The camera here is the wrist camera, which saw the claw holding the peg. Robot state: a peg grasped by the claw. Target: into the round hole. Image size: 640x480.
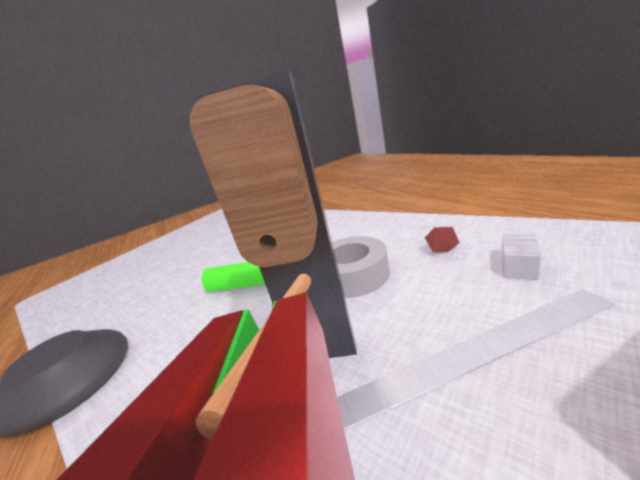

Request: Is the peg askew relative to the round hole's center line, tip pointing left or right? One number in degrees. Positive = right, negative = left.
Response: 11
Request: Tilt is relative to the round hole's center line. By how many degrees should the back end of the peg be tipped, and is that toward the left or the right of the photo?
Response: 11°, toward the right.
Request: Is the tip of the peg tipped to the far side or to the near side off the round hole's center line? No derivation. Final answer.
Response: far side
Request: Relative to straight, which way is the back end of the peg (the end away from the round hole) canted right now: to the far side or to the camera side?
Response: Camera side
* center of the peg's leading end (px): (304, 280)
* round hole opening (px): (267, 242)
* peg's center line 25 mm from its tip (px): (279, 319)
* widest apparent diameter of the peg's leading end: 15 px
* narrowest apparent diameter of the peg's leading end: 13 px
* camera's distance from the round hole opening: 10.7 cm
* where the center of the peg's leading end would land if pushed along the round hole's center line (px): (309, 251)
